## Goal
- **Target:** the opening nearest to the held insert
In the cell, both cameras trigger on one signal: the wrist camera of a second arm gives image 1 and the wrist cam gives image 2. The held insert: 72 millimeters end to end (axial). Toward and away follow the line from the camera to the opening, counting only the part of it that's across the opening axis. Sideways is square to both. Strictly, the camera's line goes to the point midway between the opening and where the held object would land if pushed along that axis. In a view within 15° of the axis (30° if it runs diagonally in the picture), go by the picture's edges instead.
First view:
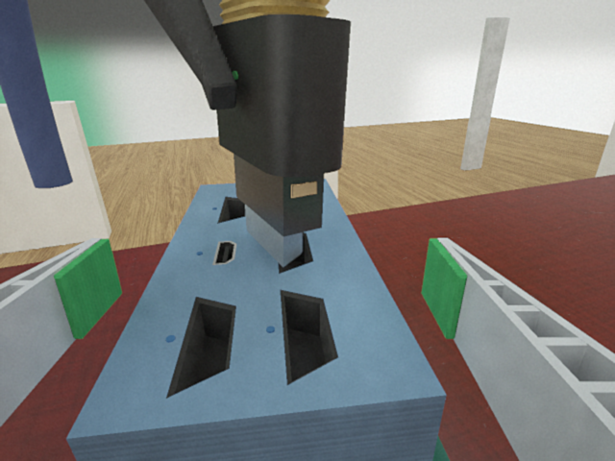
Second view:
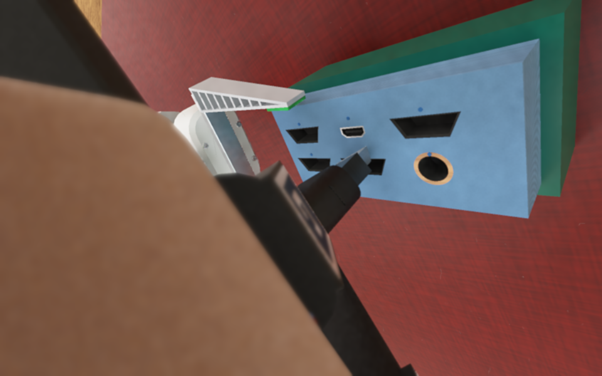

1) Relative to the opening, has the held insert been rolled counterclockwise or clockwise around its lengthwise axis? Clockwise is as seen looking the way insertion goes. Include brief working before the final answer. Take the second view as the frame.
Across its tip, its midline runs from (352,154) to (360,165)
Matched to the opening, that would run from (354,153) to (358,165)
So it's rolled about 24° counterclockwise
So: Counterclockwise
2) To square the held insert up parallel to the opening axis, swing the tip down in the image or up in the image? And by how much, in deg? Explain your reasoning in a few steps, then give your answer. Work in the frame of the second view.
Tip at (356,159)
30 mm back along its center line: (325,191)
If it were straight, that would be at (325,189)
The difference has a component of 1.6 px down in the image
At about 1.91 px/mm, that's 1.6 / 1.91 = 0.8 mm
Its rear end leans asin(0.8 / 30) = 2° that way, so its tip points up in the image
So: 2° down
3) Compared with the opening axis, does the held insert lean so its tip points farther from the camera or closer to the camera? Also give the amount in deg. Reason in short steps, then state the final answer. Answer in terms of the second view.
If it were straight, the held insert would be seen about 47° from end-on
It's seen about 49° from end-on
Its rear end leans 49 - 47 = 2° farther from the camera, so its tip points closer to the camera
So: 2° closer
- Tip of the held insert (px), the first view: (275,245)
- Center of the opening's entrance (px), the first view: (293,247)
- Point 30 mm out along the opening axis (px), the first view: (289,158)
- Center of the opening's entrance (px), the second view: (364,166)
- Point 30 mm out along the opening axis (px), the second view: (334,196)
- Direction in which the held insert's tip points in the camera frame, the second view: [0.63, -0.60, 0.49]
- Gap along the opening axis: 2.2 mm
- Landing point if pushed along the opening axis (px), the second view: (358,157)
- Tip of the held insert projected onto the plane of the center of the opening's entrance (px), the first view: (276,251)
